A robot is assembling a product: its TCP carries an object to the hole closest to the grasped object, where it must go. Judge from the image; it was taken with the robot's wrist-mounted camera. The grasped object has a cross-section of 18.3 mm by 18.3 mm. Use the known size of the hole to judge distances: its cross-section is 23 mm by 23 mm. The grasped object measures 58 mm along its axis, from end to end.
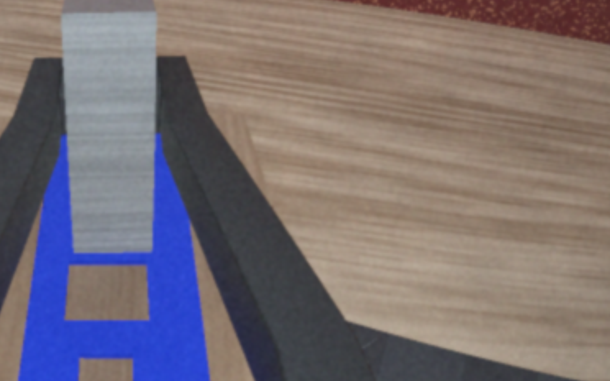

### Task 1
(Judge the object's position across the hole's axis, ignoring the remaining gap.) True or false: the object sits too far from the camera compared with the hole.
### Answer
False
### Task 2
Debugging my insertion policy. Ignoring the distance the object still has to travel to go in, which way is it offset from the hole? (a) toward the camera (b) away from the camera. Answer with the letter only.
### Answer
a
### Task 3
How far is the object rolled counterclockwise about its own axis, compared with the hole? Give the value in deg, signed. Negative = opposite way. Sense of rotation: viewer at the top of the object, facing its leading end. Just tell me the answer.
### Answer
1
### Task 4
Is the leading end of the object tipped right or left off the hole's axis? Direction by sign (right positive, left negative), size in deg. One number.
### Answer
0
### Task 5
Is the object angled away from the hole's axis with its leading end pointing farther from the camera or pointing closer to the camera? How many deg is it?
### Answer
closer, 6 deg
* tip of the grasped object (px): [112, 229]
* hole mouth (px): [107, 288]
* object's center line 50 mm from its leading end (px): [109, 35]
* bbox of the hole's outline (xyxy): [63, 259, 149, 319]
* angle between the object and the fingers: 100 deg
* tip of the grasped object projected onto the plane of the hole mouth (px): [113, 303]
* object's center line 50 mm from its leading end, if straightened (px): [110, 44]
